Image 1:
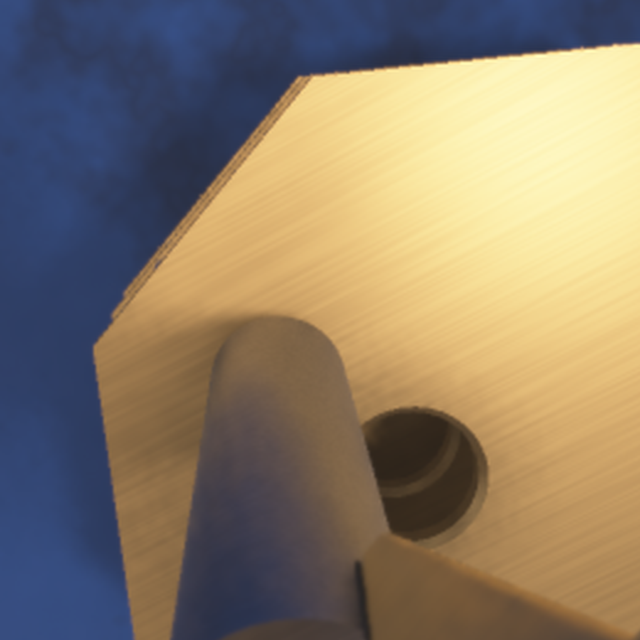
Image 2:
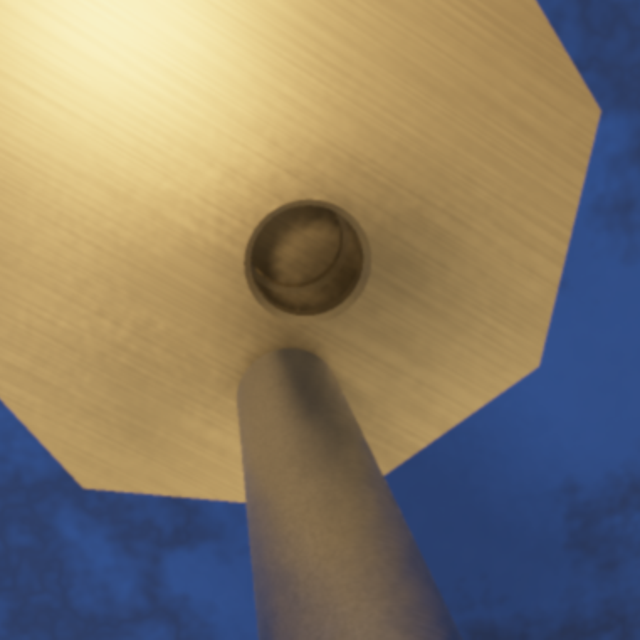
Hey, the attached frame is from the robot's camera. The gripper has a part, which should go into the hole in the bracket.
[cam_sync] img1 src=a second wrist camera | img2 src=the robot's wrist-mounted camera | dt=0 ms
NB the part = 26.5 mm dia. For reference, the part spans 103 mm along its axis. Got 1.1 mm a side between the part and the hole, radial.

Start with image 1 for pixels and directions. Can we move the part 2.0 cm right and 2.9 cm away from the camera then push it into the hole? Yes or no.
Yes. It's already straight, so go ahead.
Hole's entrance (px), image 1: (410, 481)
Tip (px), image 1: (278, 381)
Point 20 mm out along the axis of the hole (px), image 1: (428, 526)
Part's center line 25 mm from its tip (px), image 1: (281, 429)
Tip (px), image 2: (288, 397)
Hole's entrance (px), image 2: (308, 263)
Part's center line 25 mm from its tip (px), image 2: (302, 449)
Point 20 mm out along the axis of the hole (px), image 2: (321, 284)
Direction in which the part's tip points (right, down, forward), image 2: [-0.09, -0.19, 0.98]
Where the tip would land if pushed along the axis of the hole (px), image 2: (287, 393)
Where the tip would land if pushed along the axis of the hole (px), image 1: (277, 378)
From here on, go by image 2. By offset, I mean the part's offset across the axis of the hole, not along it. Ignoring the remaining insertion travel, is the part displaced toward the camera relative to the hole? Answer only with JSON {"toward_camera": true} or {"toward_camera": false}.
{"toward_camera": false}
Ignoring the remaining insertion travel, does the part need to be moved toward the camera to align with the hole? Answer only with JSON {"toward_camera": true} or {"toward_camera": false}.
{"toward_camera": true}
